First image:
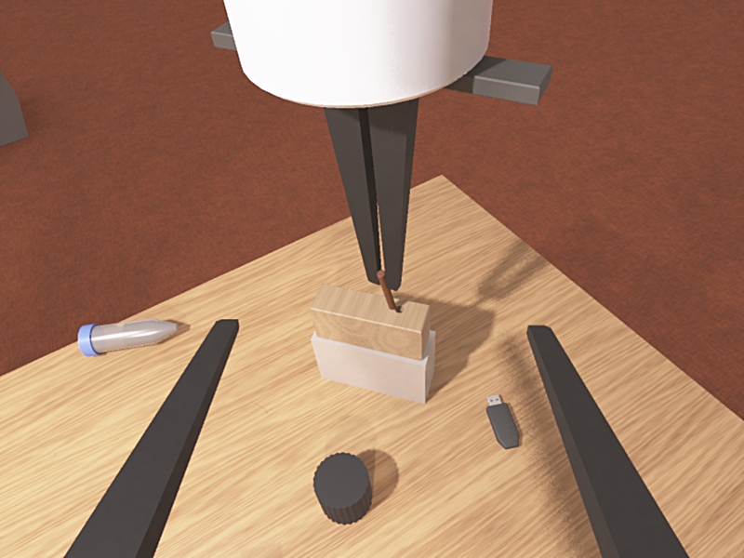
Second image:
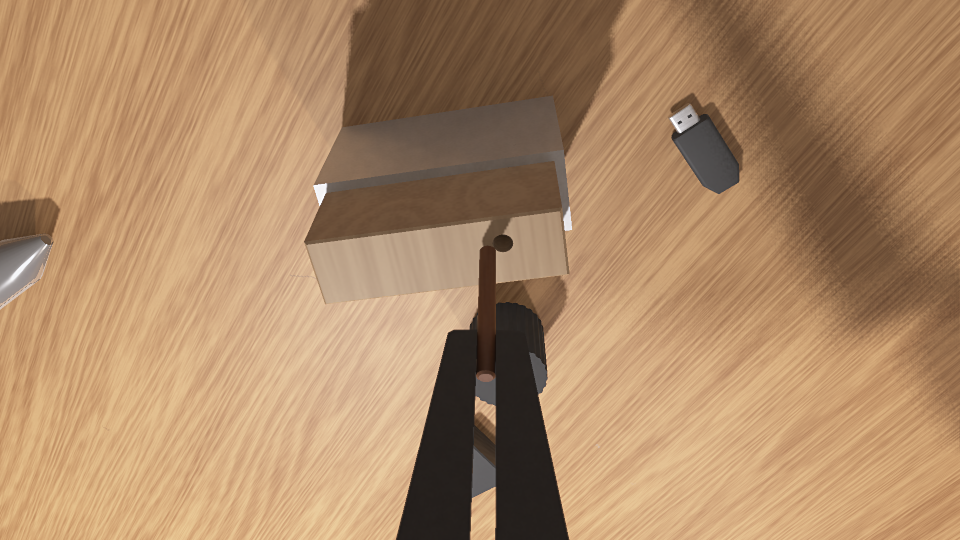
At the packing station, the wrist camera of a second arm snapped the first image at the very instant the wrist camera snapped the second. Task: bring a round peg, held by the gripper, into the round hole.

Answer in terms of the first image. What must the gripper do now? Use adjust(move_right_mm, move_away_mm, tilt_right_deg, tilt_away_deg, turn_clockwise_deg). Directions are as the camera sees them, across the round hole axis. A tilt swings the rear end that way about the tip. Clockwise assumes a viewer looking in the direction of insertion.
adjust(3.9, -0.9, 7, 12, 0)
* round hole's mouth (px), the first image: [399, 309]
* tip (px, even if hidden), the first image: [392, 306]
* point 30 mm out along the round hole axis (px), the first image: [397, 273]
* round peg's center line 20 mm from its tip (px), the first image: [386, 290]
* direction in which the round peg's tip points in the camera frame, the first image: [0.18, 0.48, 0.86]
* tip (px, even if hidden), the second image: [487, 250]
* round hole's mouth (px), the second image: [502, 243]
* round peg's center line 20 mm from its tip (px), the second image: [486, 310]
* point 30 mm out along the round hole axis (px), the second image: [504, 313]
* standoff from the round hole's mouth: 2 mm
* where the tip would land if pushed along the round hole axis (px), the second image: [487, 246]
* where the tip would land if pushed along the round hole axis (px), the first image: [392, 308]
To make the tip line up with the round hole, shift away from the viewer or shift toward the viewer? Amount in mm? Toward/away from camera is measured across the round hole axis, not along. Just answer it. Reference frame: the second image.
1 mm toward
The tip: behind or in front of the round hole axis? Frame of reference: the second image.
behind
